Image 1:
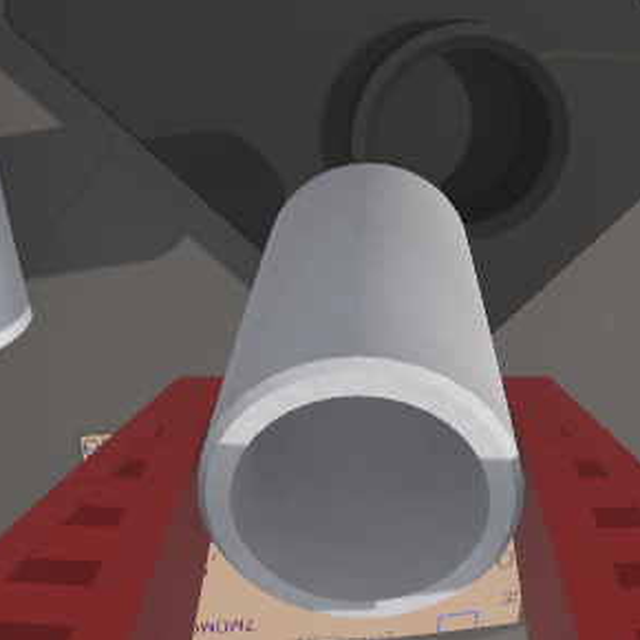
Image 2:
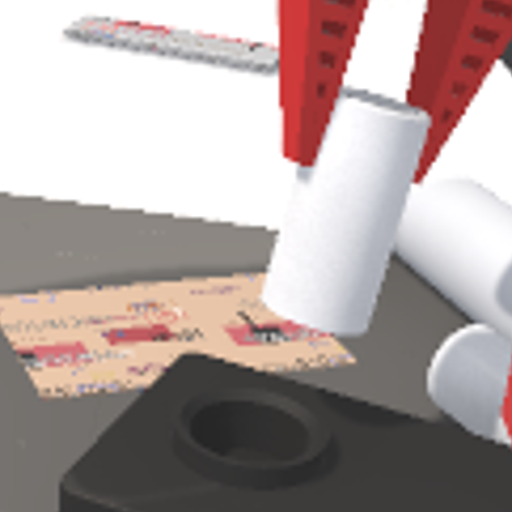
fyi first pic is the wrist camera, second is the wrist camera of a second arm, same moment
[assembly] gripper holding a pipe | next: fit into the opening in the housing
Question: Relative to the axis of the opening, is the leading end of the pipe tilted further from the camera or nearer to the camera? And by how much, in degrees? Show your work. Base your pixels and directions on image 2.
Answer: If it were straight, the pipe would be seen about 65° from end-on
It's seen about 73° from end-on
Its back end leans 73 - 65 = 8° further from the camera, so its leading end points nearer to the camera
Answer: nearer, 8°
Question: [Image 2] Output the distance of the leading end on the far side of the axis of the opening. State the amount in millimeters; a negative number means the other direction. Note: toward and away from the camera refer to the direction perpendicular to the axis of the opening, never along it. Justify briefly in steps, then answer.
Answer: Image 2: leading end at (314, 311), opening at (251, 423)
Image 1: leading end at (368, 260), opening at (470, 140)
Let g be the gap along the axis, d the offset away from image 2's camera, and s the offset to the right in image 2
s ≈ 9.2 mm
In image 2 it looks 24.7 mm out along the axis: 0.86 g + 0.51 d - 0.01 s = 24.7
In image 1 it looks 17.9 mm across the axis (down is positive): 1.0 d + 0.02 s = 17.9
Solving: g = 18.3 mm, d = 17.7 mm
Answer: 17.7
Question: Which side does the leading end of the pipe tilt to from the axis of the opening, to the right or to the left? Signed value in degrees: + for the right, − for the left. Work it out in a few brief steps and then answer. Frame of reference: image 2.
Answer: Leading end at (314, 311)
30 mm back along its center line: (354, 174)
If it were straight, that would be at (335, 175)
The difference has a component of 19.6 px to the right
At about 4.99 px/mm, that's 19.6 / 4.99 = 3.9 mm
Its back end leans asin(3.9 / 30) = 7° that way, so its leading end points to the left
Answer: -7
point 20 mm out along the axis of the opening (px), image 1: (520, 174)
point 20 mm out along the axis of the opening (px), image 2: (264, 335)
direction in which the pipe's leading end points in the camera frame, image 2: [-0.22, 0.90, 0.38]
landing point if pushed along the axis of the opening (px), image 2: (301, 388)
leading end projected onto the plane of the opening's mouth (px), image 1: (344, 217)
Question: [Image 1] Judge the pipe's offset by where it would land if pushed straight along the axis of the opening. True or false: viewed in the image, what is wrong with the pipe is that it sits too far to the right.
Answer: False
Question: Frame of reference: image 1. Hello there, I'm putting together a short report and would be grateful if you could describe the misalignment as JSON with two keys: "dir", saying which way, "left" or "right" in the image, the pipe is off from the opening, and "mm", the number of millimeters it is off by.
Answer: {"dir": "left", "mm": 17.3}
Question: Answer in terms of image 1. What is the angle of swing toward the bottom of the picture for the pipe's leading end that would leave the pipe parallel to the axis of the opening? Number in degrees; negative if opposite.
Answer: 3
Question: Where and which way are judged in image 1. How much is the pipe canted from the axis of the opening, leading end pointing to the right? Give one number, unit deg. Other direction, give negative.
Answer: 11
